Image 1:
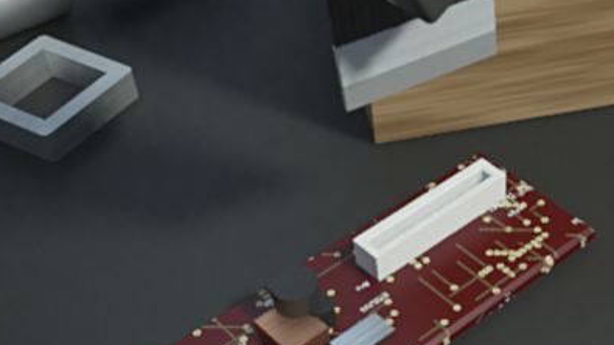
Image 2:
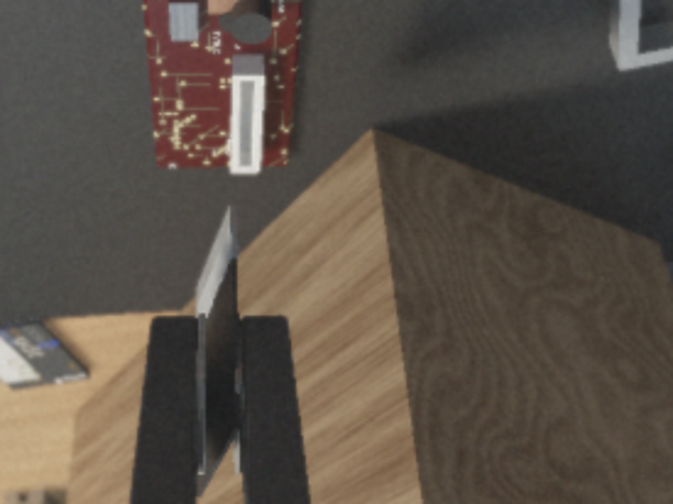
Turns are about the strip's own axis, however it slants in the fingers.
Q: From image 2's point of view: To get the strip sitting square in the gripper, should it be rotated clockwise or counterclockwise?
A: counterclockwise
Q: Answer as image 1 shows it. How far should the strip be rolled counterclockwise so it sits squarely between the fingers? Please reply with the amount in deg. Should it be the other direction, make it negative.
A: 13.9
